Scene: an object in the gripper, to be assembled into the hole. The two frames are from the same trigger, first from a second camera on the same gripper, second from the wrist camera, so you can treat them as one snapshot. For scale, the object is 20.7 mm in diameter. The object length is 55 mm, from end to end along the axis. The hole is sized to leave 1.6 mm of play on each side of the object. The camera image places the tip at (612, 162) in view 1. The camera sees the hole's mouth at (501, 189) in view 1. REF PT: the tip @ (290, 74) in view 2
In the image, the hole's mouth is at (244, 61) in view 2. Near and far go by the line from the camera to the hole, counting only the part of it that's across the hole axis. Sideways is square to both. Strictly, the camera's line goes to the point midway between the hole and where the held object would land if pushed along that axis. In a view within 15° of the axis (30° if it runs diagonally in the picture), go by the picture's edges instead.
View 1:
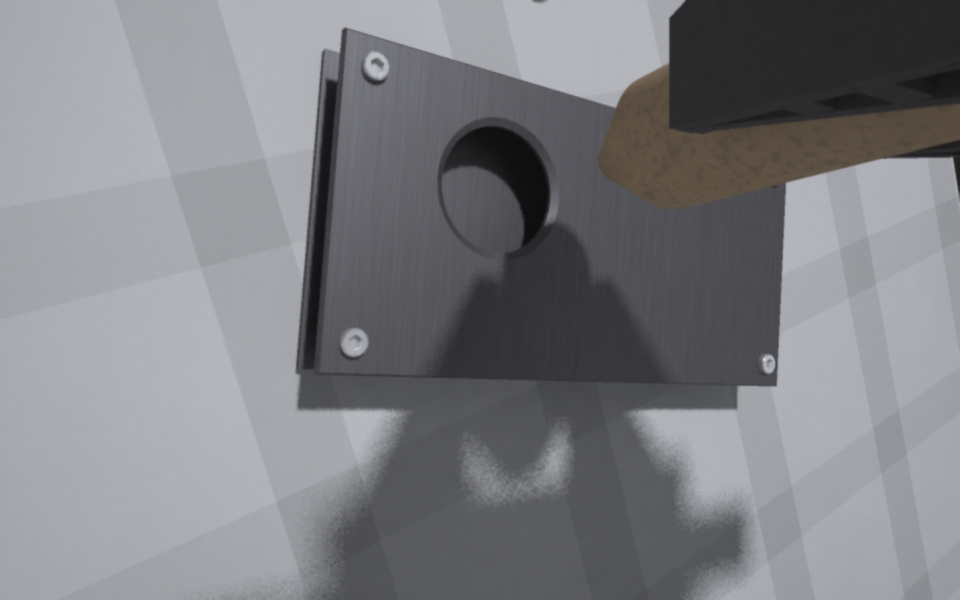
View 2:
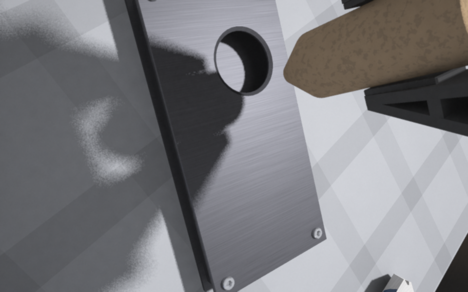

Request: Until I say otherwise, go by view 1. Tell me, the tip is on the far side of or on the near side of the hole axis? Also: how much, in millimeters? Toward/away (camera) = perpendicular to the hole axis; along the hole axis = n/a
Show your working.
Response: View 1: tip at (612, 162), hole at (501, 189)
View 2: tip at (290, 74), hole at (244, 61)
Let g be the gap along the axis, d the offset away from view 1's camera, and s the offset downward in view 1
s ≈ 0.7 mm
In view 1 it looks 19.2 mm out along the axis: 0.55 g + 0.84 d = 19.2
In view 2 it looks 9.8 mm across the axis (down is positive): 0.98 d + 0.2 s = 9.8
Solving: g = 19.9 mm, d = 9.9 mm
Answer: 9.9 mm to the far side

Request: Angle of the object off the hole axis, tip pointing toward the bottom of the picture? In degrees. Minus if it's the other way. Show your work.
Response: Tip at (612, 162)
10 mm back along its center line: (655, 146)
If it were straight, that would be at (656, 150)
The difference has a component of 4.4 px toward the top of the picture
At about 6.55 px/mm, that's 4.4 / 6.55 = 0.7 mm
Its back end leans asin(0.7 / 10) = 4° that way, so its tip points toward the bottom of the picture
Answer: +4
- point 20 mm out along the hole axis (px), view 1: (567, 170)
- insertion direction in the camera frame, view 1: [-0.50, 0.01, 0.86]
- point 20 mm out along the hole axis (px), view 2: (277, 47)
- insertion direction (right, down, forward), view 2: [-0.50, 0.01, 0.86]
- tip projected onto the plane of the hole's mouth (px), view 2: (257, 84)
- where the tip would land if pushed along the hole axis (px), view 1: (543, 181)

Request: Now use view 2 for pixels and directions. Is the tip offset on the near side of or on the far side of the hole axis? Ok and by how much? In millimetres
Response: 1.9 mm to the far side

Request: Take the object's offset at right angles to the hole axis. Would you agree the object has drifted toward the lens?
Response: No

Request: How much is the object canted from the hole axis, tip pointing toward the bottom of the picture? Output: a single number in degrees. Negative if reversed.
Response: +1

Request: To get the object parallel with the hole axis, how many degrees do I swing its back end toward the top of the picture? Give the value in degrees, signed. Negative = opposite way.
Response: -1
